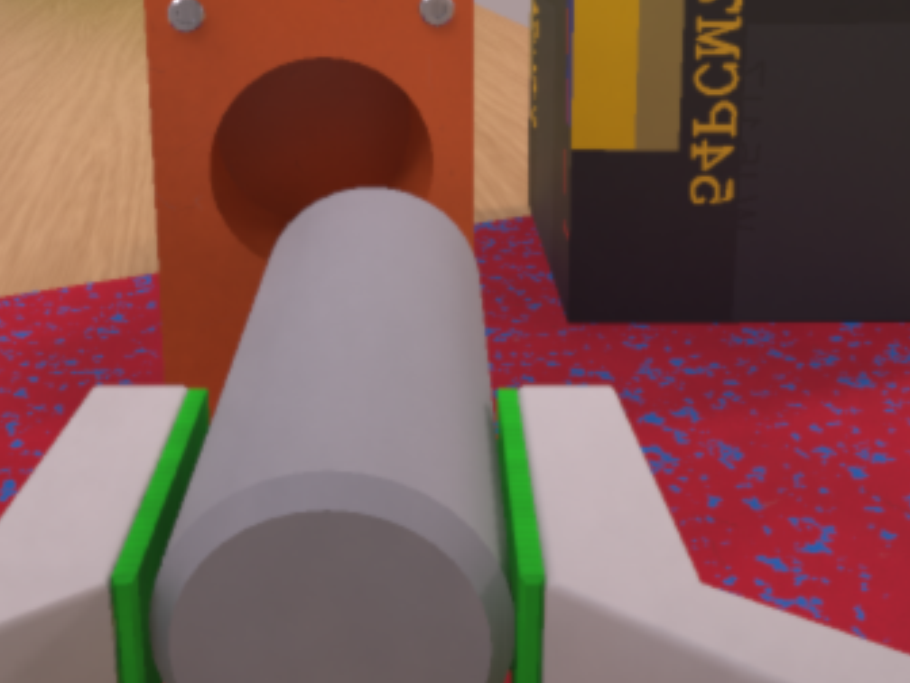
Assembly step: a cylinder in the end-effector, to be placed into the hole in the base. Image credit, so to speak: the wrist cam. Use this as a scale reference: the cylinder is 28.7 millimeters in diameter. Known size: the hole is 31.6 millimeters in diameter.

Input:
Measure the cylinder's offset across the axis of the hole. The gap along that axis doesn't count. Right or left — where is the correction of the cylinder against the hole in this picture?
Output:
Left

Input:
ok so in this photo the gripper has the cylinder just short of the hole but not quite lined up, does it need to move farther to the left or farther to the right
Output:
farther to the left

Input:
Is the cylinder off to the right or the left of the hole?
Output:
It's off to the right.

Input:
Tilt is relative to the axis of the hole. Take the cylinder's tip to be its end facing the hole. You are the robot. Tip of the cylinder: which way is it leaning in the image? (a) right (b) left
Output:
a

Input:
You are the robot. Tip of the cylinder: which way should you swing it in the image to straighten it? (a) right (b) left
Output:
b

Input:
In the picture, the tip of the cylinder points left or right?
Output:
right

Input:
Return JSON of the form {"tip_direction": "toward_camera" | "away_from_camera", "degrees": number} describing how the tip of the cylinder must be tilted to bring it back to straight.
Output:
{"tip_direction": "away_from_camera", "degrees": 2}

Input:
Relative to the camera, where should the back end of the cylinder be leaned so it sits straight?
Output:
Toward the camera

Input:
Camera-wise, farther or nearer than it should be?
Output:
Farther

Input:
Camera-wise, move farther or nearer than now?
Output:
Nearer

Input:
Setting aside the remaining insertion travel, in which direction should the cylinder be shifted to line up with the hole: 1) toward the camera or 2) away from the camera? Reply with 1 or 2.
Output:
1
